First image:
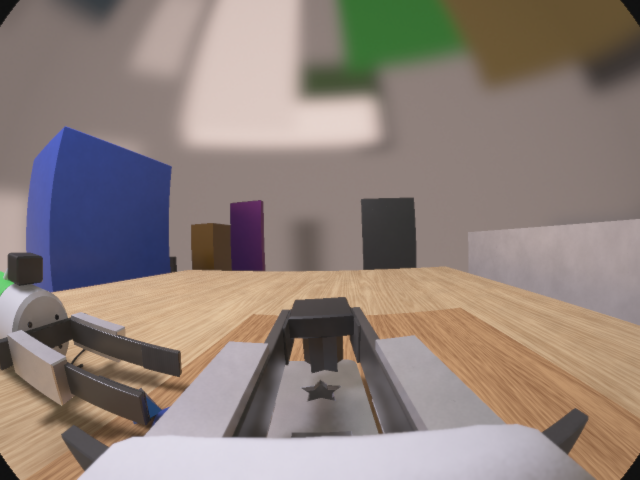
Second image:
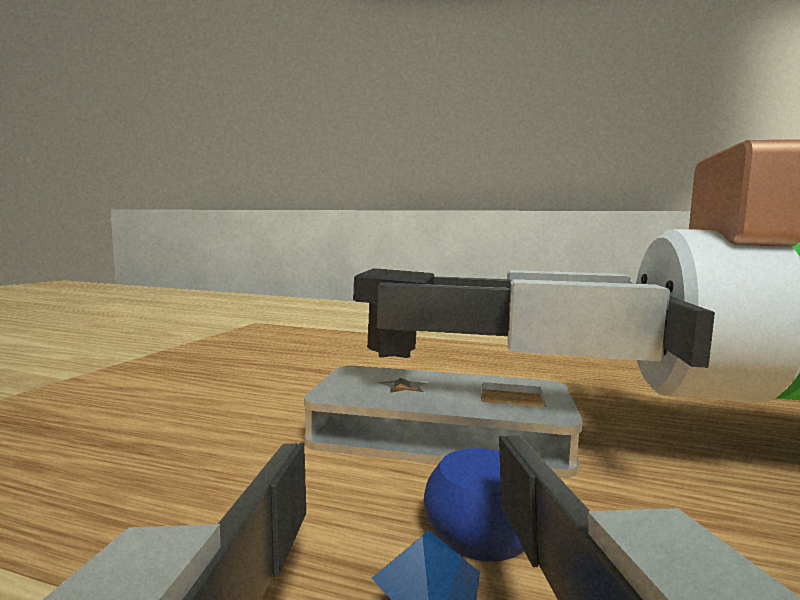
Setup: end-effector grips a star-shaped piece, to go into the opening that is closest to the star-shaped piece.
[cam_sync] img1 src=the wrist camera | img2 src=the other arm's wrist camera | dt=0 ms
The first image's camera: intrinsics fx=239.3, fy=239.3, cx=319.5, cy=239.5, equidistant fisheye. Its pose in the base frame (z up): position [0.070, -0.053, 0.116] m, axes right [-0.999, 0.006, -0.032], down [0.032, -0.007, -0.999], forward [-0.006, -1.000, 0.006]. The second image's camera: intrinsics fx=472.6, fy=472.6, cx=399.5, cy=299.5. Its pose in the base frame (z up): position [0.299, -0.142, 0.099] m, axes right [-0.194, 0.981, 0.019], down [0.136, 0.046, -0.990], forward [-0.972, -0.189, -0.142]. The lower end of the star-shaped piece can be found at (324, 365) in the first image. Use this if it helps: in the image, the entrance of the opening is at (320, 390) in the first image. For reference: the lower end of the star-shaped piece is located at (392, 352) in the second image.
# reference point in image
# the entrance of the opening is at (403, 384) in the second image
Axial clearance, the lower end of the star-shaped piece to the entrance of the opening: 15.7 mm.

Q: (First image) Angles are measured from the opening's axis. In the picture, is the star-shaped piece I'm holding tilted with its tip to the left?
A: No
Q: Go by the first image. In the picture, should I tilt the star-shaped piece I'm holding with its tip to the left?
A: Yes
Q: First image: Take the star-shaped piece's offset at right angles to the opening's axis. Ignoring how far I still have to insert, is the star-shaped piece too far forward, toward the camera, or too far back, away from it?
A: It's too far back.
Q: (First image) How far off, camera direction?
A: 7 mm too far from the camera.
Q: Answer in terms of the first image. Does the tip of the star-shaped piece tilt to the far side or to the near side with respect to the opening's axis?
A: Far side
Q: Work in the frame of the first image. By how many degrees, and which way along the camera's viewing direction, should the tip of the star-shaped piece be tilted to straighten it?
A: 3° toward the camera
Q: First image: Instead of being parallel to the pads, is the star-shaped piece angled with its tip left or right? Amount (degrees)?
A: 2° right
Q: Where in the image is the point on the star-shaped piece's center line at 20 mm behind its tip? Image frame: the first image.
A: (322, 337)
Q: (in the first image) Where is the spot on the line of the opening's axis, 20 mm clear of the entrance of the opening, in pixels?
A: (319, 364)
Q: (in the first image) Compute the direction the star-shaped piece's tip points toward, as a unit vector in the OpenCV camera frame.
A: [0.06, 1.00, 0.04]
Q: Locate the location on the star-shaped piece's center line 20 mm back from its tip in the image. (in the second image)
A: (394, 314)
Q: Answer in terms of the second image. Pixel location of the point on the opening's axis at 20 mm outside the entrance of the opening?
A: (404, 346)
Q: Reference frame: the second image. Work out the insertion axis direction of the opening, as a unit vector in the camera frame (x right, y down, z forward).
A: [-0.02, 0.99, 0.14]
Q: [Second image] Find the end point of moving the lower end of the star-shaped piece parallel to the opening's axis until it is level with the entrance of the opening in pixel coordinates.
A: (391, 382)
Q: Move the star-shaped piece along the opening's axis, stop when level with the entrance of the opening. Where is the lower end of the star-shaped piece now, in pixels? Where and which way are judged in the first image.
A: (324, 384)
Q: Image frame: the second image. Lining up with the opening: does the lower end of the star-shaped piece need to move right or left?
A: Right
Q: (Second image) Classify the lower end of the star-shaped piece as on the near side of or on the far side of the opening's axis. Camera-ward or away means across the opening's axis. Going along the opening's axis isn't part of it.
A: Far side
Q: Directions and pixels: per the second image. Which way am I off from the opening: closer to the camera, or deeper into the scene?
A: Deeper into the scene.
